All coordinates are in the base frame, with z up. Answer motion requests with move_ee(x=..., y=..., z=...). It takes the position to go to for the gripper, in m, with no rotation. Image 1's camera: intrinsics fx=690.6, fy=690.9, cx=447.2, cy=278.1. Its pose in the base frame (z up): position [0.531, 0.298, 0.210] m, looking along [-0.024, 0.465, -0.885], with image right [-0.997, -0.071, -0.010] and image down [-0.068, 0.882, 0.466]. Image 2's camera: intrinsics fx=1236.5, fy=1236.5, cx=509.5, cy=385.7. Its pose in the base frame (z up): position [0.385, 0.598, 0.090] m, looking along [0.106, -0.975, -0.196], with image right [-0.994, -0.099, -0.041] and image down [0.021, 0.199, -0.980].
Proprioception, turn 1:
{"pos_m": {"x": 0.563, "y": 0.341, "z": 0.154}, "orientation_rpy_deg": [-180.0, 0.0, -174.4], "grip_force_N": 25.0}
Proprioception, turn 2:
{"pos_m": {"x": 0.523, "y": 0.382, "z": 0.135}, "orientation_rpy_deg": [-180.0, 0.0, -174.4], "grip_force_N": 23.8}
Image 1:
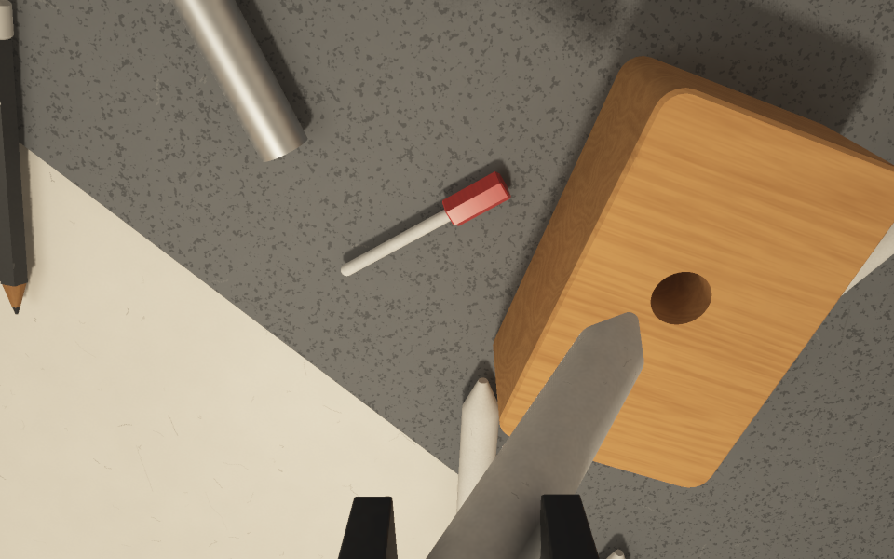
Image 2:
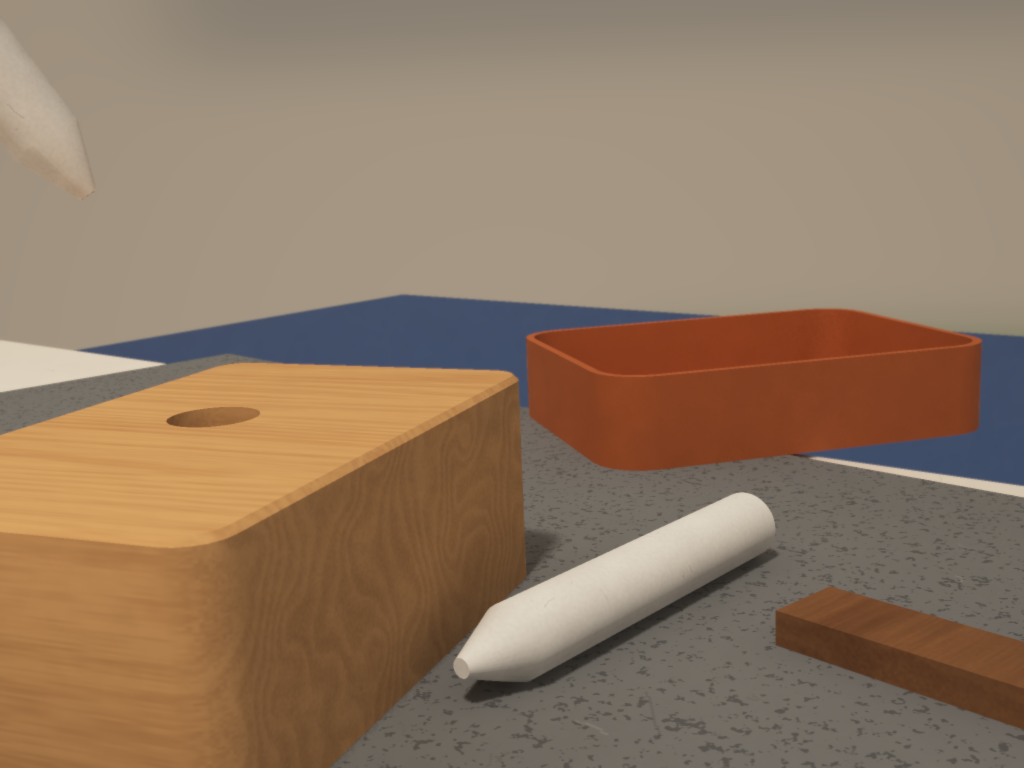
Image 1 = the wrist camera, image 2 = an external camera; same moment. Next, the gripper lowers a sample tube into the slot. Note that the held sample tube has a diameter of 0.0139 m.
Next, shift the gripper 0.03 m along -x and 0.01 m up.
move_ee(x=0.493, y=0.382, z=0.145)

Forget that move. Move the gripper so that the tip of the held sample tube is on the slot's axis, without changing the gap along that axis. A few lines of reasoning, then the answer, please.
Now at {"x": 0.523, "y": 0.382, "z": 0.135}
Move by {"x": -0.026, "y": 0.016, "z": 0.000}
x: 0.523 - 0.026 = 0.497
y: 0.382 + 0.016 = 0.398
z: 0.135 + 0.000 = 0.135
Answer: move_ee(x=0.497, y=0.398, z=0.135)
